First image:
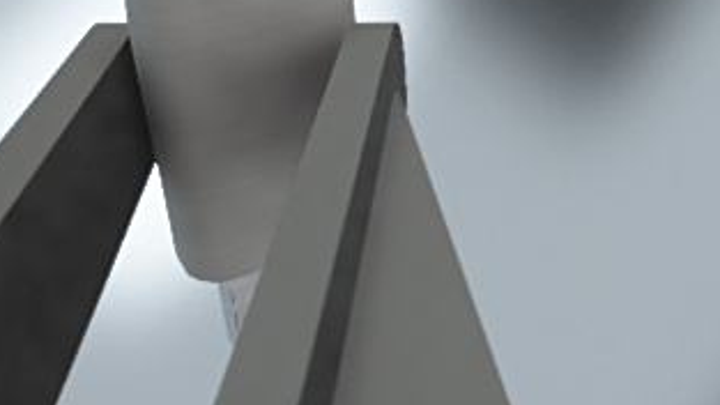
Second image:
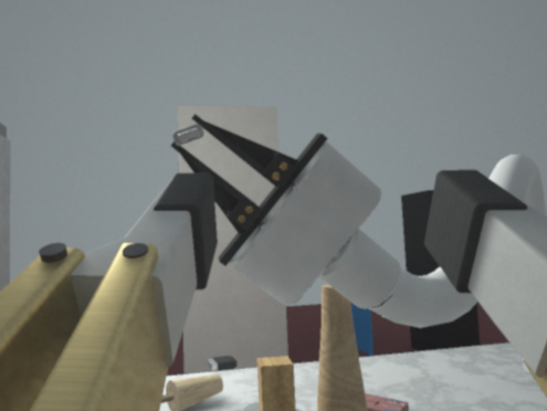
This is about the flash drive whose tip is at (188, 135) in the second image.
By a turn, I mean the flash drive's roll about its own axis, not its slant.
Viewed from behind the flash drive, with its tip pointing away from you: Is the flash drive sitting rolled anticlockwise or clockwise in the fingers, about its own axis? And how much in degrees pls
anticlockwise, 32°
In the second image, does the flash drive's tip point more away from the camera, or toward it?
toward
